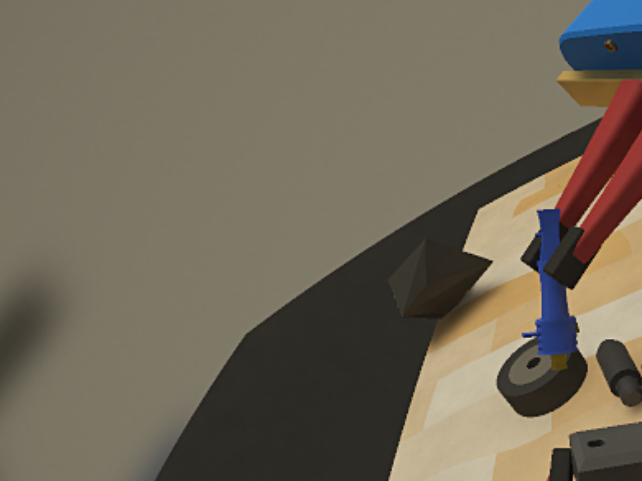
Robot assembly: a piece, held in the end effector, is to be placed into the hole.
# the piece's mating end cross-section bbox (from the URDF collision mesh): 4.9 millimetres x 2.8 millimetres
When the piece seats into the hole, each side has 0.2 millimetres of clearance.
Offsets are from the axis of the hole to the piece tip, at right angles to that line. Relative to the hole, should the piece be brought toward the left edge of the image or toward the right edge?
It should be brought toward the right edge.
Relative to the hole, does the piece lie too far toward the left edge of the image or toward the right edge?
It lies too far toward the left edge.
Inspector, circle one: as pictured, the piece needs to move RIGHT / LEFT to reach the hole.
Right
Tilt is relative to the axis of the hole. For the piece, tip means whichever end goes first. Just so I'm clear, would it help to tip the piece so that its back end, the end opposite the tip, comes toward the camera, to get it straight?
Yes
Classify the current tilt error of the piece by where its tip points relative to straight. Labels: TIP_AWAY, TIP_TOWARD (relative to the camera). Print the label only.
TIP_TOWARD
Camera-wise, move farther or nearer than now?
Nearer
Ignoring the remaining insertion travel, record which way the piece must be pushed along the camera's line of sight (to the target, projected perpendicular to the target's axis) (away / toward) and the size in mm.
Toward, 27 mm
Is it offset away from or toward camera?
Away
